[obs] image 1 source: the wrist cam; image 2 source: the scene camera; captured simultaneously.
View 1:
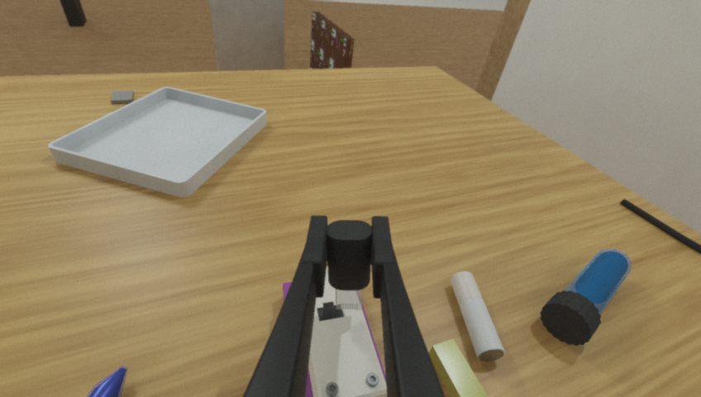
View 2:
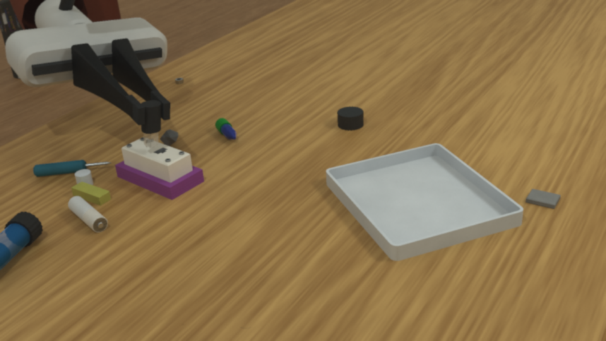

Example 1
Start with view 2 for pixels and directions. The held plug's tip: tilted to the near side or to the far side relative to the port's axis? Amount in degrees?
5 deg to the far side
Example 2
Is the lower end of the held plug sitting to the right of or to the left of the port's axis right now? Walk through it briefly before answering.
Tip at (151,144), port at (160,150)
Gap along the axis ≈ 8.9 mm
Pushed straight in, it lands at (152,153)
Its miss has a component of 8.2 px left
Scale that way ≈ 1.09 px/mm
Offset = 8.2 / 1.09 = 7.5 mm
=> Left
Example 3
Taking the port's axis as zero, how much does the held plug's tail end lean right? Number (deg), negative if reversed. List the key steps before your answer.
Tip at (151,144)
30 mm back along its center line: (151,115)
If it were straight, that would be at (145,115)
The difference has a component of 5.0 px right
At about 1.12 px/mm, that's 5.0 / 1.12 = 4.5 mm
Its tail end leans asin(4.5 / 30) = 9° that way, so its tip points left
=> +9
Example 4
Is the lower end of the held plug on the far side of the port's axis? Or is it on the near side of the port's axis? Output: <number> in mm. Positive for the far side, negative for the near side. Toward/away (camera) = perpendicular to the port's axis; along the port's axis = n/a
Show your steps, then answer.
View 2: tip at (151,144), port at (160,150)
View 1: tip at (349,303), port at (330,312)
Let g be the gap along the axis, d the offset away from view 2's camera, and s the offset to the right in view 2
s ≈ -7.5 mm
In view 2 it looks 7.0 mm out along the axis: 0.9 g + 0.43 d = 7.0
In view 1 it looks 4.7 mm out along the axis: 0.53 g - 0.81 d + 0.25 s = 4.7
Solving: g = 8.9 mm, d = -2.3 mm
=> -2.3
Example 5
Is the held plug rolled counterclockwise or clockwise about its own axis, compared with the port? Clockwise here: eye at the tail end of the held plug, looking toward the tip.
Clockwise
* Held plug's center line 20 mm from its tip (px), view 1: (349,271)
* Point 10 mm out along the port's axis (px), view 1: (332,300)
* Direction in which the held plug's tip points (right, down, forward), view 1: [0.00, 0.85, 0.53]
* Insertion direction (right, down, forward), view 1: [-0.11, 0.77, 0.63]
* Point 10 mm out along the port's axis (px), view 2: (158,141)
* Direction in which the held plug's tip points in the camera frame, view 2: [-0.11, 0.85, 0.51]
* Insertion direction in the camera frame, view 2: [0.06, 0.88, 0.48]
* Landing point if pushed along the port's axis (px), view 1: (347,314)
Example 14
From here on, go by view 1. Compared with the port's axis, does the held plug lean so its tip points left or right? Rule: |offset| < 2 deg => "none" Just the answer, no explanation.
Right
